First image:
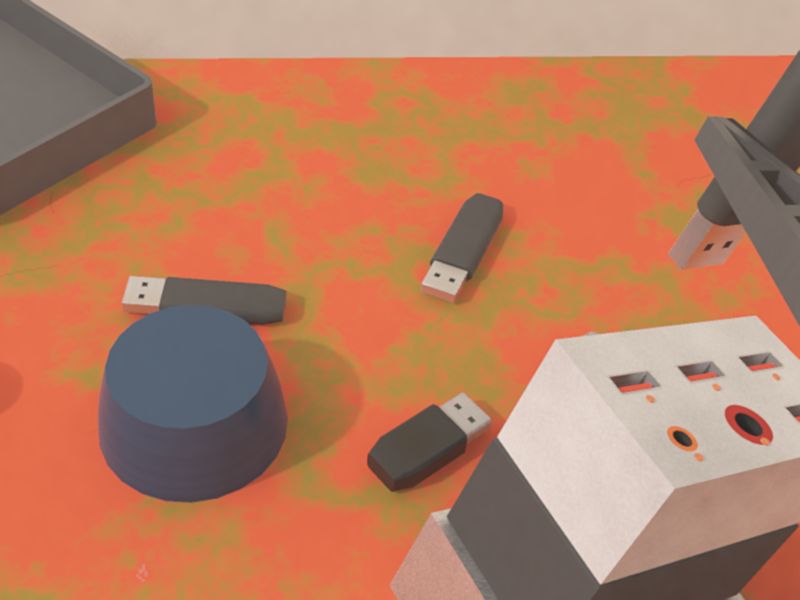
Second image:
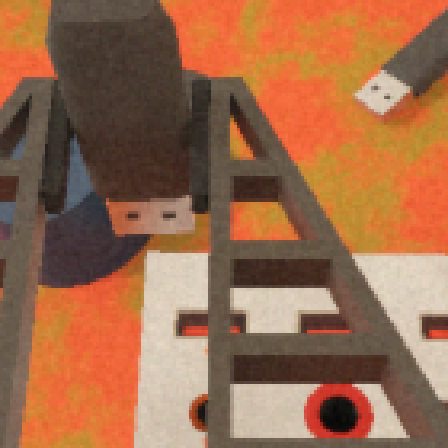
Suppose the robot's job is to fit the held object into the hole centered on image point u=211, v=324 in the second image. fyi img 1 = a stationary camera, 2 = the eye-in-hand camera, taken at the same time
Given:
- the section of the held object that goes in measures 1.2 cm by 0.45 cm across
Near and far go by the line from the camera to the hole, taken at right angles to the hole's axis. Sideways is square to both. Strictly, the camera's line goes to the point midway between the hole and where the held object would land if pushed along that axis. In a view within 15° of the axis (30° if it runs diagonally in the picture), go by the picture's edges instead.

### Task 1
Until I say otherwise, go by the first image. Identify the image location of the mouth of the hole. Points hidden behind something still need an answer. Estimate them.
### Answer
(635, 381)
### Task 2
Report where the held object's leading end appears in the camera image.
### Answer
(695, 259)
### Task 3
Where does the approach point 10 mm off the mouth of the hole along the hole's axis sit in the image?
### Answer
(657, 348)
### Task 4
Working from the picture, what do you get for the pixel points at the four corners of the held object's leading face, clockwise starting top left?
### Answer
(666, 254), (709, 248), (723, 264), (680, 270)
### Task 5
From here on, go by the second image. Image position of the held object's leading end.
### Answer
(155, 220)
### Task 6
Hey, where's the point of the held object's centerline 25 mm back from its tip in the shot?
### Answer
(133, 129)
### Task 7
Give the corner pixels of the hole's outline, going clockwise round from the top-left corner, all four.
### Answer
(177, 311), (246, 312), (246, 337), (176, 336)
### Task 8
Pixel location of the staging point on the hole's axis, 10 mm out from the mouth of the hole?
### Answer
(210, 297)
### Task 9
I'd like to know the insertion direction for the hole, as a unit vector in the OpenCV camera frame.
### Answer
[0.00, 0.60, 0.80]
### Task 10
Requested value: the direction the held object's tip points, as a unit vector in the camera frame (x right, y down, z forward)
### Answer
[0.06, 0.55, 0.83]
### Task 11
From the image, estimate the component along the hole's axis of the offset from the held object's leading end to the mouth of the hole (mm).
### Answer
35.1
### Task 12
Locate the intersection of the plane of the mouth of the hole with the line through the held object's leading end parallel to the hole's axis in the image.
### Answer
(166, 326)
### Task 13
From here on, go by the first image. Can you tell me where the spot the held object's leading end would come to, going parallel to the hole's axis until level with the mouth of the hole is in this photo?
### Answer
(610, 387)
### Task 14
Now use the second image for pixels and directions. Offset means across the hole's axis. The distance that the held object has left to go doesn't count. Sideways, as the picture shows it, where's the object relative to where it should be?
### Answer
Too far left
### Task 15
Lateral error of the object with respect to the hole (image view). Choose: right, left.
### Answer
Left
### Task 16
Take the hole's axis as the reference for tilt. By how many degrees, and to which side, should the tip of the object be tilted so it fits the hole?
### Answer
4° to the left
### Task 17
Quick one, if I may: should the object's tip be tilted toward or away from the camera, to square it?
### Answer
Toward
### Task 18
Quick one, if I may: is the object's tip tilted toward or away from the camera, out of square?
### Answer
Away
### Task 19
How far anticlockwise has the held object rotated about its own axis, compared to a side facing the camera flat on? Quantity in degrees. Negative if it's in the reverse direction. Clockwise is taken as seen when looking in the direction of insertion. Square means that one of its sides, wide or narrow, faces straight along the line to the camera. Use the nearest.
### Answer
-14
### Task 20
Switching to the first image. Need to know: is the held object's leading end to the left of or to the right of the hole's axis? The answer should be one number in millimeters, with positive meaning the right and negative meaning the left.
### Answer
-3.6
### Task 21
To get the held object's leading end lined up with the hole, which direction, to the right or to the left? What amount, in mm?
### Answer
3.6 mm right
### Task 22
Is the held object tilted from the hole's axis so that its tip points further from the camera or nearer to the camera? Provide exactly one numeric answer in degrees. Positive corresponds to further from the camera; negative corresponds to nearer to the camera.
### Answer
5
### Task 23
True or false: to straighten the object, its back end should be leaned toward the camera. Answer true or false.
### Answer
false
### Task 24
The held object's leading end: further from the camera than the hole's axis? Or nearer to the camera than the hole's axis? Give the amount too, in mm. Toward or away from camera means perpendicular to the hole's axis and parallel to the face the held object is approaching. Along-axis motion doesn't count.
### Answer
7.2 mm nearer
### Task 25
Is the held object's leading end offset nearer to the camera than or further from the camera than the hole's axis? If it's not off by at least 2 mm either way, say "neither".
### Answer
Nearer
